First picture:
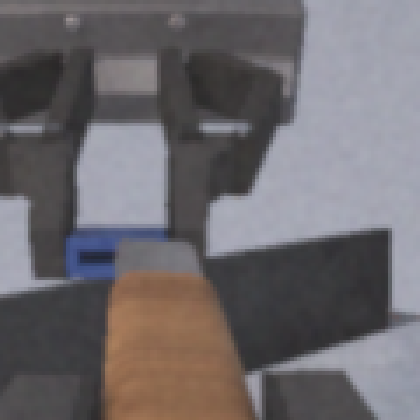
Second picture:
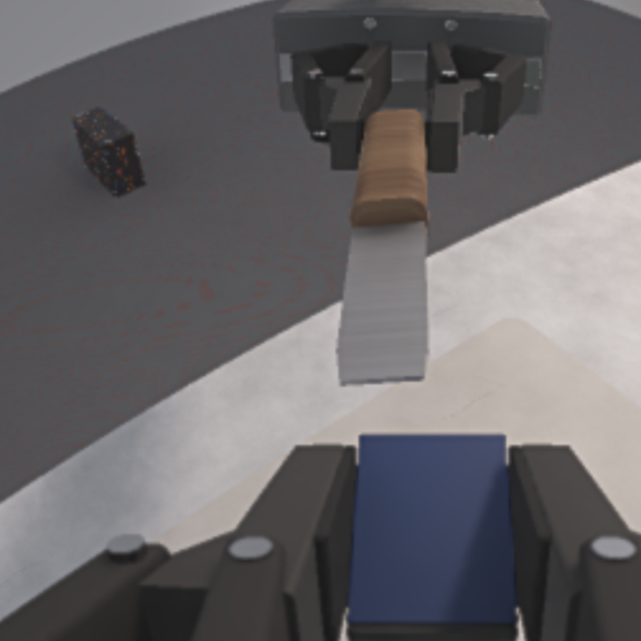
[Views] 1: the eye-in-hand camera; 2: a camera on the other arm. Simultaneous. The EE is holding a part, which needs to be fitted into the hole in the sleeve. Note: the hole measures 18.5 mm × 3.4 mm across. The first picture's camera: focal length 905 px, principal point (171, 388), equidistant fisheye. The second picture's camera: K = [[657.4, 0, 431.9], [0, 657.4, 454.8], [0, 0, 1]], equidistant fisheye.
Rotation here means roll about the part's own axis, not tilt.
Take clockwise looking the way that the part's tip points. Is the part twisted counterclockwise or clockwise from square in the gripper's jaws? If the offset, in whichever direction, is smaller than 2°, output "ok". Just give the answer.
Clockwise
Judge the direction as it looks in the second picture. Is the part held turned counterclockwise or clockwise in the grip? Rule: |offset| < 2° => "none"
Counterclockwise
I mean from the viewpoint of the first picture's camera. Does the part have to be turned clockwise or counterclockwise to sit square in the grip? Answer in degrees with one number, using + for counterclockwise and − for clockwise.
5
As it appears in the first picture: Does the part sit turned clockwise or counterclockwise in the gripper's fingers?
Clockwise
